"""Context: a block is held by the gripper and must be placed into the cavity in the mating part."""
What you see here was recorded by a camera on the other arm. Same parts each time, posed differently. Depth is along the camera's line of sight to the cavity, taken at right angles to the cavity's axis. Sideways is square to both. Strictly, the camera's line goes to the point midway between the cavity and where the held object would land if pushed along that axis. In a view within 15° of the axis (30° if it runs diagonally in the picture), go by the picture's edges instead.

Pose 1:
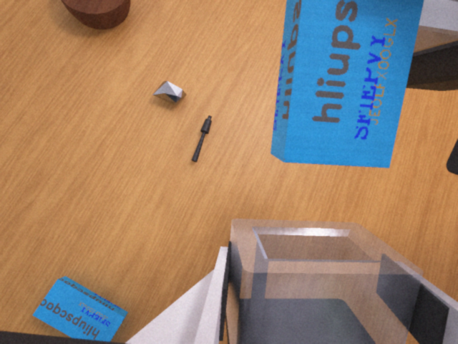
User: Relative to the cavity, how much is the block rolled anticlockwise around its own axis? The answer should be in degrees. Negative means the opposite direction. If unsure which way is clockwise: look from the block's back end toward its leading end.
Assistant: 0
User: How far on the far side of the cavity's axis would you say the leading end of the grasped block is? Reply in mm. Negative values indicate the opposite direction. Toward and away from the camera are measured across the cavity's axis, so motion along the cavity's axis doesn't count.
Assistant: 0.0
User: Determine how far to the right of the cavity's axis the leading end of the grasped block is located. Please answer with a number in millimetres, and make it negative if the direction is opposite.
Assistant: 0.0
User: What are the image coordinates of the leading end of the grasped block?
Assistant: x=325, y=160
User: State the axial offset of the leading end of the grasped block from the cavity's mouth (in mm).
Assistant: 25.4

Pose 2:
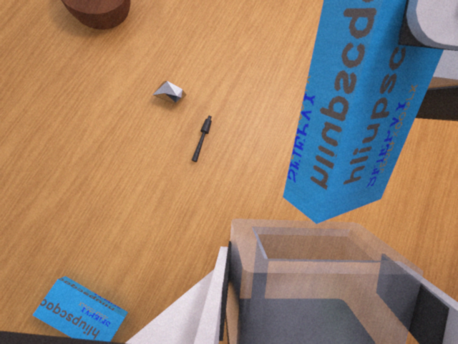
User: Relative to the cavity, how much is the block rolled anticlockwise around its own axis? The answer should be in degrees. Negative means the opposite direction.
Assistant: +26
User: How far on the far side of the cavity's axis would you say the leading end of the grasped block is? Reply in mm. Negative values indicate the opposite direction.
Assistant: +6.0
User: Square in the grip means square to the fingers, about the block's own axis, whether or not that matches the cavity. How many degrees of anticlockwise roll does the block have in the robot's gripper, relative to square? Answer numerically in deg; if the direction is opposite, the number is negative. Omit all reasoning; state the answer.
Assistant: +26
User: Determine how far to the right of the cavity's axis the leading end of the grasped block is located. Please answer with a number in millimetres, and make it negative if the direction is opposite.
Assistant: +3.6
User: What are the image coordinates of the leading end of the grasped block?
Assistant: x=332, y=198
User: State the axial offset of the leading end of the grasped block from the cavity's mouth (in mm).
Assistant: 13.0

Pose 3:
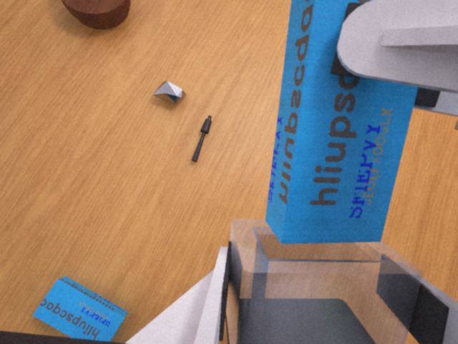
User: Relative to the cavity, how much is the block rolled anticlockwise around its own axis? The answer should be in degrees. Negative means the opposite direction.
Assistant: +5
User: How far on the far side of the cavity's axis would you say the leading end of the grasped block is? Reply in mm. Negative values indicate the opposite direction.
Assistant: -2.8
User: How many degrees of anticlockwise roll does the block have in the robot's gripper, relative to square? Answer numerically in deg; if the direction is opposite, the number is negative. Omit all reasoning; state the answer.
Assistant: +28
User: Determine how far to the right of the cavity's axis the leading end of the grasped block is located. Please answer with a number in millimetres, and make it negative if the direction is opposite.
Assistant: +1.3
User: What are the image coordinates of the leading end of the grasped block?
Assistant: x=319, y=230
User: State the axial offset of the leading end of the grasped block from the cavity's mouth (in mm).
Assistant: 5.1

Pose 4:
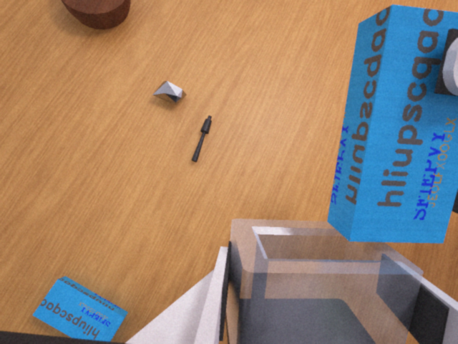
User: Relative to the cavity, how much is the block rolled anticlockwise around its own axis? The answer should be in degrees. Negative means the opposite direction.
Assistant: 0
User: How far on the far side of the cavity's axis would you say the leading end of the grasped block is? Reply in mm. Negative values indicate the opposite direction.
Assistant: +11.5
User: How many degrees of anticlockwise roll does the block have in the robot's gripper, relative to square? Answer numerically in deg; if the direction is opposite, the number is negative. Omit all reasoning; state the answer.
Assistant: -10
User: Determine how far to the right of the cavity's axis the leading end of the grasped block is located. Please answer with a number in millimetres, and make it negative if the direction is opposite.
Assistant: +18.2
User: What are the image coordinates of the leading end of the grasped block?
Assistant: x=381, y=231
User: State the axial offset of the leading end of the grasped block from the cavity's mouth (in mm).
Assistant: 3.9

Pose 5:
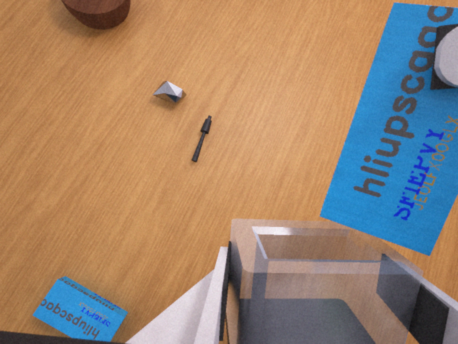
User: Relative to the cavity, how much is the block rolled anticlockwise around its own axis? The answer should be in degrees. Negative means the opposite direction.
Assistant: -28
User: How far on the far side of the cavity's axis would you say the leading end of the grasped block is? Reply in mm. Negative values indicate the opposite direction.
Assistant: +8.0
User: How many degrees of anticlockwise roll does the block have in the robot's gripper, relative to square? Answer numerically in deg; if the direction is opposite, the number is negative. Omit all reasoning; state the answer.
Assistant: -11
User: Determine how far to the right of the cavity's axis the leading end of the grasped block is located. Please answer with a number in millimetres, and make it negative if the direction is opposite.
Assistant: +14.5
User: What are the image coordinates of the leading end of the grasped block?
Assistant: x=368, y=228
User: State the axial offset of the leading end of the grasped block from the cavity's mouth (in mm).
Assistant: 5.3

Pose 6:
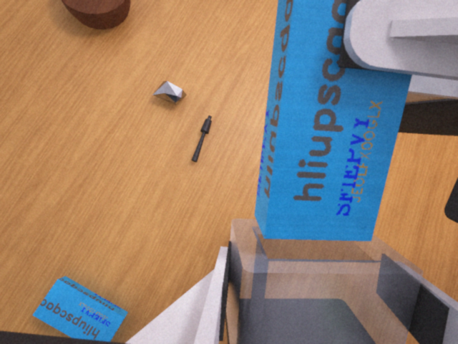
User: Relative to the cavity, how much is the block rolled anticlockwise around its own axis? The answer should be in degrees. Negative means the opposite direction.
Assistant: 0
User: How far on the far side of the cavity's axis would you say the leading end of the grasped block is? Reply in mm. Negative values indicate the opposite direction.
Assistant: -5.6
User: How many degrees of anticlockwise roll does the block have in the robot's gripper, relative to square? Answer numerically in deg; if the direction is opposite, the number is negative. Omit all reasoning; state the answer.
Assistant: 0
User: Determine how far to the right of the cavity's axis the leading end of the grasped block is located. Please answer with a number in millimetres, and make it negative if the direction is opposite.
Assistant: -1.9
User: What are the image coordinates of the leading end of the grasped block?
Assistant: x=308, y=227
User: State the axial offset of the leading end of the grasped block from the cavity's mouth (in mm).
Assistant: 6.6

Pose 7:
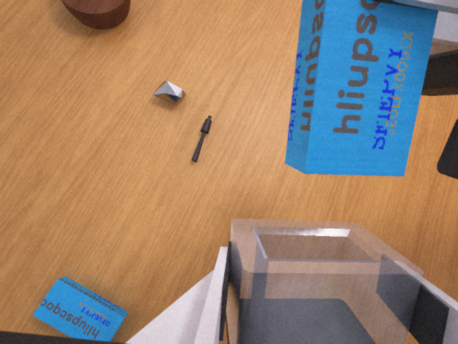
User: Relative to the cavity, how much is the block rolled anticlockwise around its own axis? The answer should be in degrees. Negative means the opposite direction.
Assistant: +4
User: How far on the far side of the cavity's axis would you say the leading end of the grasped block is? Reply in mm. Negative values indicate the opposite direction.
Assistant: +2.0
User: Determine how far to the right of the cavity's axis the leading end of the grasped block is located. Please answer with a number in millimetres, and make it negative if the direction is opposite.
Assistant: +4.5
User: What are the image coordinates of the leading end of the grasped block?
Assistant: x=341, y=169
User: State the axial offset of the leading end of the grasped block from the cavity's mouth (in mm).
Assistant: 23.1

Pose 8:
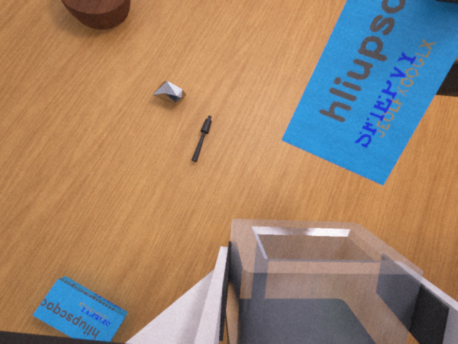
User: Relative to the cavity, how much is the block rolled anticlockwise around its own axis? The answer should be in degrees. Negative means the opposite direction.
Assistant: -25
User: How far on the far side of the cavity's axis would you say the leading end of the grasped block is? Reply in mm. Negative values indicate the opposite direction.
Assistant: +3.5
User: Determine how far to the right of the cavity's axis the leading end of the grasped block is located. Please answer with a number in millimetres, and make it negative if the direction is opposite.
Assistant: +0.8
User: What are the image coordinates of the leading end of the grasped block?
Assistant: x=328, y=161
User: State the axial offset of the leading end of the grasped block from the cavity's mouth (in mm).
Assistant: 24.9
